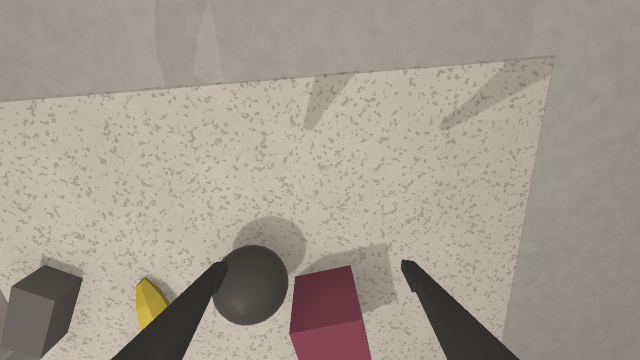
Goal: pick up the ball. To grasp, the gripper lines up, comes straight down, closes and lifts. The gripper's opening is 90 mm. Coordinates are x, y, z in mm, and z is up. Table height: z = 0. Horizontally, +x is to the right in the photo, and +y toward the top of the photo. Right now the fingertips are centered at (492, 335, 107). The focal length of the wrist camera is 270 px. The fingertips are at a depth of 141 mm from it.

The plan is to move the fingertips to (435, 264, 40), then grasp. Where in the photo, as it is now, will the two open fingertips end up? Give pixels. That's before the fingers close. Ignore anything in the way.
(192, 289) and (300, 288)

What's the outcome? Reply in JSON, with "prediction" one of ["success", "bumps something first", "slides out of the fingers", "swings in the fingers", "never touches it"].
{"prediction": "success"}

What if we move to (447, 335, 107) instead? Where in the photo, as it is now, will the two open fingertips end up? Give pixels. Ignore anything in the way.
(138, 266) and (313, 264)

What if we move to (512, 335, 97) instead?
(270, 254) and (431, 253)

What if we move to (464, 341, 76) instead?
(195, 227) and (341, 226)

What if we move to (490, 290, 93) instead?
(238, 313) and (383, 311)
